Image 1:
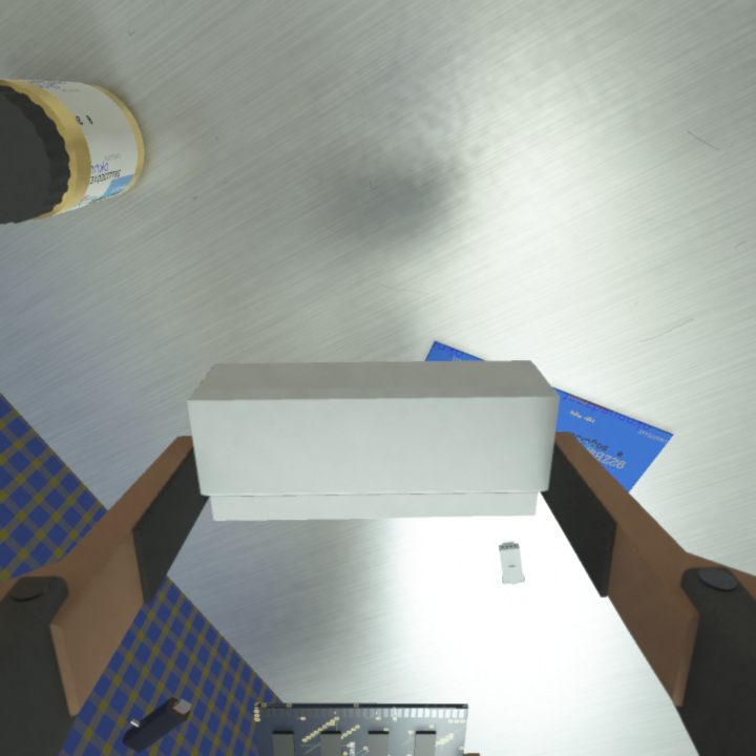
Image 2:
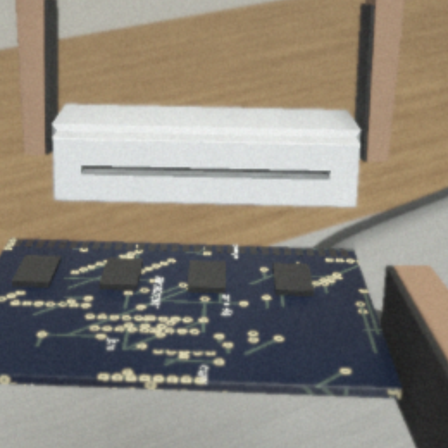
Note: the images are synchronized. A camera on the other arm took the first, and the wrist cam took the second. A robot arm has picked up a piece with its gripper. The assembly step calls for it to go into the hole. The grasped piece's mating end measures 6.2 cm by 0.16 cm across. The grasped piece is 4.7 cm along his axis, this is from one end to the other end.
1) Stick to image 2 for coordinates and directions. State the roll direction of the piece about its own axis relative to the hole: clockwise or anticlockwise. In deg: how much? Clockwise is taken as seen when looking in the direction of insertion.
0°
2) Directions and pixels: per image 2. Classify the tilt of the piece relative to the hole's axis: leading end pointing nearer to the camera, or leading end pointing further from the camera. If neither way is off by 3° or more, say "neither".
neither
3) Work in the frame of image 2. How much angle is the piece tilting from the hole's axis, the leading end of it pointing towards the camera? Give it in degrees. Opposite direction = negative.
1
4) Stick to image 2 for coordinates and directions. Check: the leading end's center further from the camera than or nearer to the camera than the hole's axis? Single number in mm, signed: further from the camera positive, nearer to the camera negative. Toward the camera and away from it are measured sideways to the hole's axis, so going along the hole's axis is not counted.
-6
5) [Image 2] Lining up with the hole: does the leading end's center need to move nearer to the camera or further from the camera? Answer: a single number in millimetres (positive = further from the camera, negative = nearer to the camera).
6
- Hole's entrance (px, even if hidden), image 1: [375, 499]
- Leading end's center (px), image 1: [361, 705]
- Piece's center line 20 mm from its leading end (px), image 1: [361, 750]
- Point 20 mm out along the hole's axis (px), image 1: [375, 562]
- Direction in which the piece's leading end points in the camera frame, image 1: [0.02, -0.92, -0.40]
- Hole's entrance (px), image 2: [205, 172]
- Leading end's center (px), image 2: [181, 247]
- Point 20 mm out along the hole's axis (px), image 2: [205, 197]
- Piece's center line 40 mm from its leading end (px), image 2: [166, 358]
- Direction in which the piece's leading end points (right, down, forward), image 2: [0.04, -0.29, 0.96]
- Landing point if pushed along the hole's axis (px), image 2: [188, 150]
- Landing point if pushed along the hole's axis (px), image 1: [356, 513]
